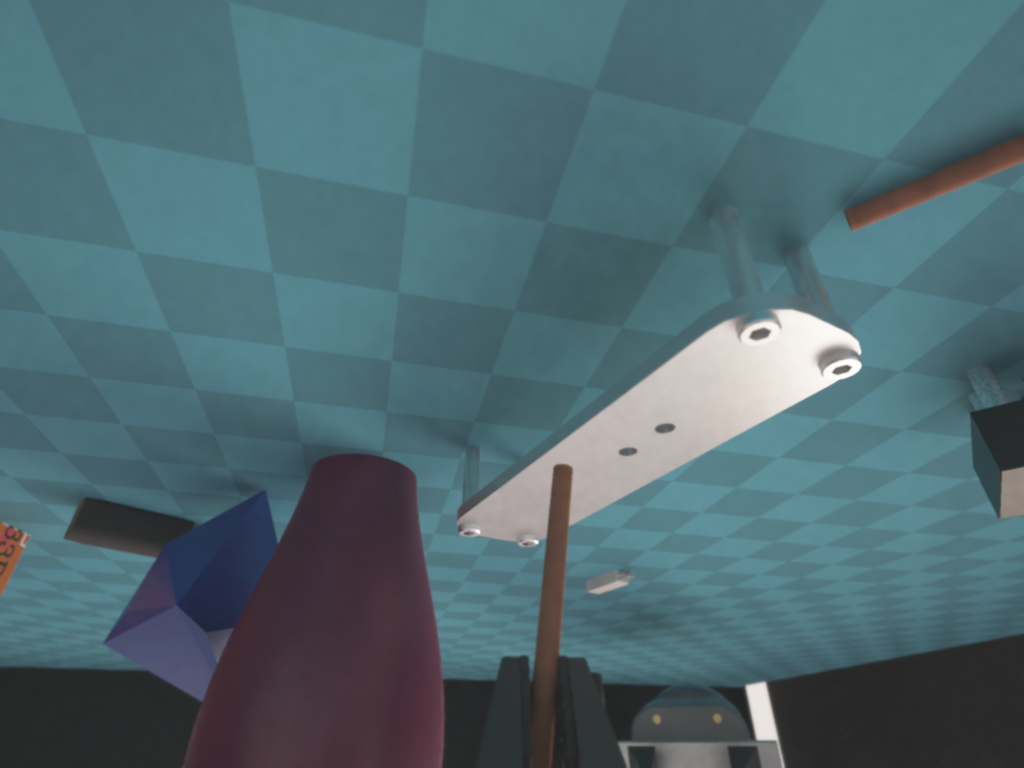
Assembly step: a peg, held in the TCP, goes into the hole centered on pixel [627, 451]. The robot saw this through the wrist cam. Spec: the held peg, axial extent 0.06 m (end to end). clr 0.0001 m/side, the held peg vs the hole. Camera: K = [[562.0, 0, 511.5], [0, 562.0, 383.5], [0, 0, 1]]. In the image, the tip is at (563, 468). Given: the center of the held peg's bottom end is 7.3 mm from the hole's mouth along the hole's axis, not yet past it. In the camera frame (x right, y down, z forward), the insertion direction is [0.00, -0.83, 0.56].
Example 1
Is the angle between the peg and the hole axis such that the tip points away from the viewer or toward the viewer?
away
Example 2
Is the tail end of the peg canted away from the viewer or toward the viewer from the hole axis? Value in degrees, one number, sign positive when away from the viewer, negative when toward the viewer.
-3.8
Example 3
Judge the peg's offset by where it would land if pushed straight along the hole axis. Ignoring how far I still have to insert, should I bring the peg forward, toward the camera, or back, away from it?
I should bring it back.
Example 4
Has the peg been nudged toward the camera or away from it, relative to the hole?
Toward it
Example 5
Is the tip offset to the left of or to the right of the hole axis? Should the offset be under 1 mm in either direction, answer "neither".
left
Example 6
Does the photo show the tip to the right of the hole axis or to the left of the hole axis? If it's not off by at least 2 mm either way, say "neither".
left
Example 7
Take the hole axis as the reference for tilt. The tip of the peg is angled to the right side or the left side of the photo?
It is angled to the right side.
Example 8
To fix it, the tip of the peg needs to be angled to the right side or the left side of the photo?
It needs to be angled to the left side.
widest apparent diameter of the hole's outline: 19 px
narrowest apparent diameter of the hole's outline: 8 px
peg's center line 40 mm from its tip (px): (544, 684)
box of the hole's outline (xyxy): [618, 447, 637, 456]
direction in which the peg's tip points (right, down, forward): [0.13, -0.80, 0.59]
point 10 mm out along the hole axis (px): (633, 493)
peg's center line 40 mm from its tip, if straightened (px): (575, 687)
